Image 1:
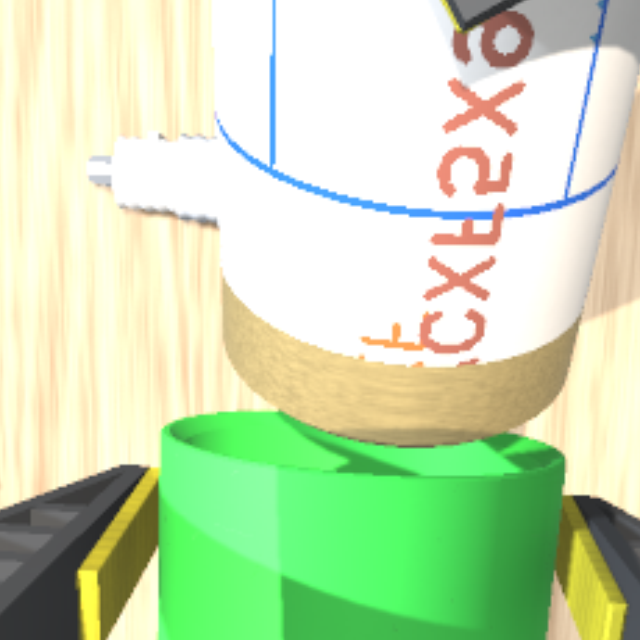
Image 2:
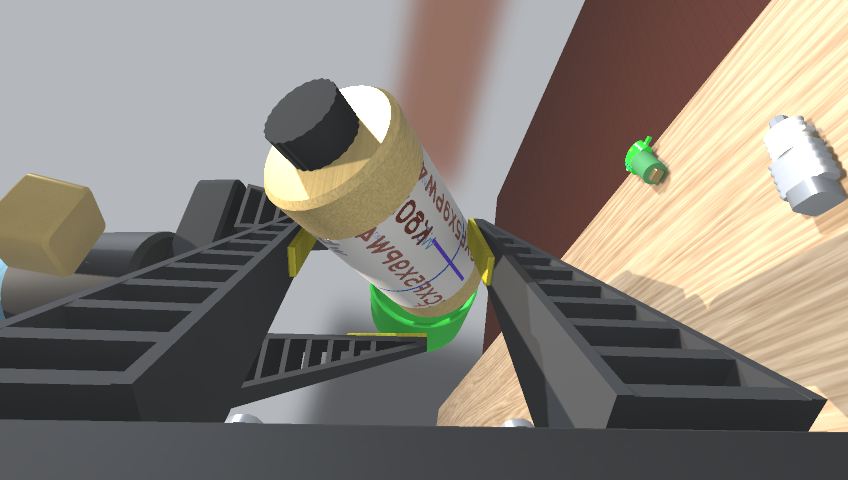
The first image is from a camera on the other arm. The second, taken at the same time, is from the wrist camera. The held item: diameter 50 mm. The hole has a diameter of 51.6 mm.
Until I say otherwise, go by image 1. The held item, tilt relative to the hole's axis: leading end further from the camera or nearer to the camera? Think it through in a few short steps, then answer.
If it were straight, the held item would be seen about 86° from end-on
It's seen about 57° from end-on
Its tail end leans 86 - 57 = 29° nearer to the camera, so its leading end points further from the camera
Answer: further

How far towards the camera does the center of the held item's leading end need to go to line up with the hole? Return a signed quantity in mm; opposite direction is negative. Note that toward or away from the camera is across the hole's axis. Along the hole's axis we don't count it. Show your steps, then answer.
Image 1: leading end at (397, 350), hole at (366, 438)
Image 2: leading end at (436, 270), hole at (424, 275)
Let g be the gap along the axis, d the offset away from image 1's camera, and s the offset to the right in image 1
s ≈ 3.7 mm
In image 1 it looks 13.0 mm out along the axis: 0.99 g + 0.15 d = 13.0
In image 2 it looks 5.4 mm across the axis (right is positive): 0.99 d + 0.16 s = 5.4
Solving: g = 12.4 mm, d = 4.9 mm
Answer: 4.9

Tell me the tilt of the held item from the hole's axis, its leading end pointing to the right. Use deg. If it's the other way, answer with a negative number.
-1
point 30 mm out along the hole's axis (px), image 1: (379, 220)
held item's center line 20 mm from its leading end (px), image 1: (410, 221)
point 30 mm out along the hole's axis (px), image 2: (430, 245)
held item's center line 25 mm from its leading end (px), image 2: (416, 246)
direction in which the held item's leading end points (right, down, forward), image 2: [0.40, 0.48, 0.78]
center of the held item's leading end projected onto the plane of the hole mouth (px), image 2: (433, 282)
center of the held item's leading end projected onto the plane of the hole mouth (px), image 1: (391, 435)

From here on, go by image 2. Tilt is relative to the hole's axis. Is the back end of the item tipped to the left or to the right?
left

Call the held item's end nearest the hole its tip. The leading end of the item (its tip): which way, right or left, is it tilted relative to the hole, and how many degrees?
Right, 28°
